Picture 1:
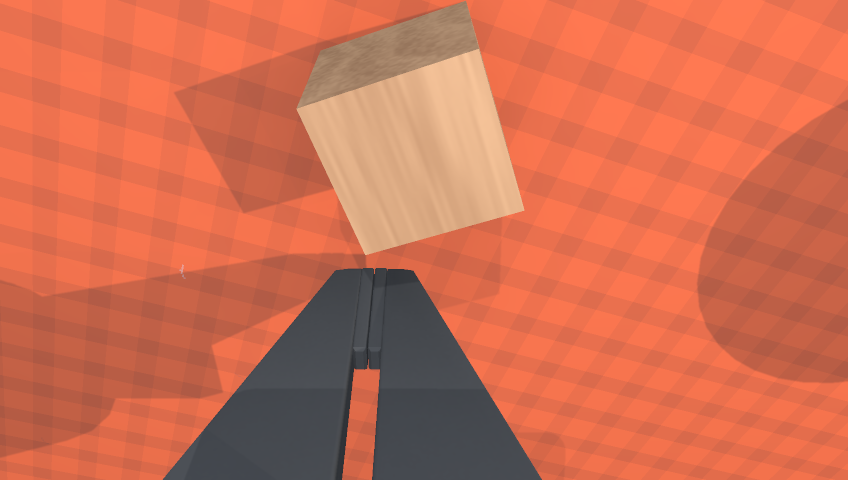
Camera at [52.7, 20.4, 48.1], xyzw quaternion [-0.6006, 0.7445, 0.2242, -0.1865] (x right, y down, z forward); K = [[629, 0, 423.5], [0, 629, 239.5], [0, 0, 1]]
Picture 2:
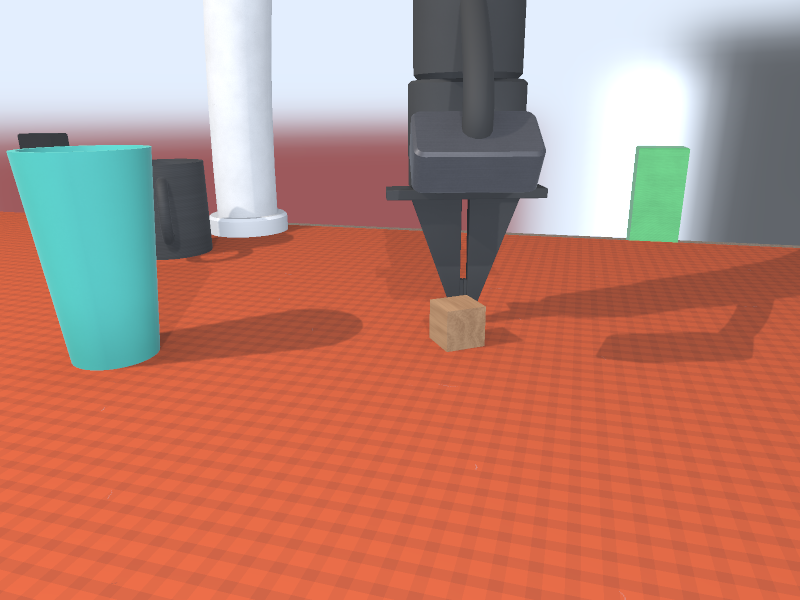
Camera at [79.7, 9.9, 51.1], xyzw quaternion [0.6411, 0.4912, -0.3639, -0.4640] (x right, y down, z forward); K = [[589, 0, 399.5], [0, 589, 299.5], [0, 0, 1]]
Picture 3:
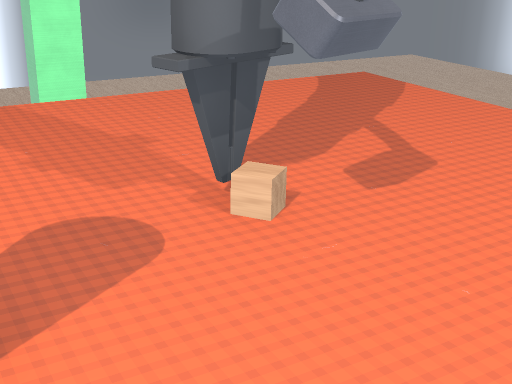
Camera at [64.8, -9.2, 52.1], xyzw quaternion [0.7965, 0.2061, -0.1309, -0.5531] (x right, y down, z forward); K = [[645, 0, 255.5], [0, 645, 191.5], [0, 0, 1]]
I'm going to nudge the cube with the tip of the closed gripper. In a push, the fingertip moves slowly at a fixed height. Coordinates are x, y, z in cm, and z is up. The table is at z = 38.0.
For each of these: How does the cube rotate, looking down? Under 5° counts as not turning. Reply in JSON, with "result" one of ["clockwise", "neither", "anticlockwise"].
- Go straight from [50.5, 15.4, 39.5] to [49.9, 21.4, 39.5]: {"result": "anticlockwise"}
